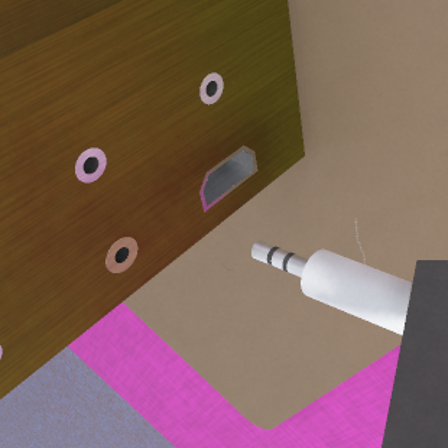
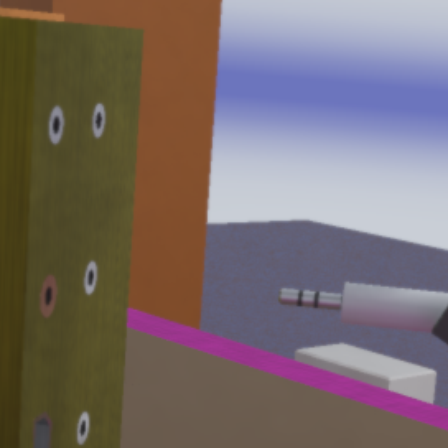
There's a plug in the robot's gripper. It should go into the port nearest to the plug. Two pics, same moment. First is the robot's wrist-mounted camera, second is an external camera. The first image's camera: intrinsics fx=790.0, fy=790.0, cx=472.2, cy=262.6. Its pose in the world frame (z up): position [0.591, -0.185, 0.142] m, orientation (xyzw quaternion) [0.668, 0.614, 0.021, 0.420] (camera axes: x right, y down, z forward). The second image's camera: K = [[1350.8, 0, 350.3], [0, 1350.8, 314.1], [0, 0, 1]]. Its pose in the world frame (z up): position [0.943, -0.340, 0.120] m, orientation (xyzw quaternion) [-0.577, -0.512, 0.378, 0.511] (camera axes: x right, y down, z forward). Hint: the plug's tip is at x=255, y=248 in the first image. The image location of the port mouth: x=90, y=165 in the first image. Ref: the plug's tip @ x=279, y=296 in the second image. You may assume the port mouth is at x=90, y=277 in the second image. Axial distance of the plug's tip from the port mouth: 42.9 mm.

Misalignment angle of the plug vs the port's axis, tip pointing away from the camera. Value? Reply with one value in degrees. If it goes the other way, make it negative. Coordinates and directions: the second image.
-5

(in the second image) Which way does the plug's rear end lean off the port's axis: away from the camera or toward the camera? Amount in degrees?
Away, 5 deg

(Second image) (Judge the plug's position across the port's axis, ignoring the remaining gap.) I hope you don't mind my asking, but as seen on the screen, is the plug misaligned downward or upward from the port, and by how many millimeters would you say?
Upward, 0.8 mm

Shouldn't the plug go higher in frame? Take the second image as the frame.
No
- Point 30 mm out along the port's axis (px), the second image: x=222, y=293
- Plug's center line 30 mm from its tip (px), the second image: x=417, y=310
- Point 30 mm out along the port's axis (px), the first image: x=204, y=218
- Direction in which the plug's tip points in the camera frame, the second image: [-0.99, -0.10, 0.06]
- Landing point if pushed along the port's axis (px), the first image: x=88, y=169

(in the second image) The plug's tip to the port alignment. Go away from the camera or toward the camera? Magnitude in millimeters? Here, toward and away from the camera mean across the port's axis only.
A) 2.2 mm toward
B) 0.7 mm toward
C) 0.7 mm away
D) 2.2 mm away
C

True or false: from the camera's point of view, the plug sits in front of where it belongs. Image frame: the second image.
True
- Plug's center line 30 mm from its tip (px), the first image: x=392, y=303
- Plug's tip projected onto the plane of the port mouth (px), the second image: x=90, y=274
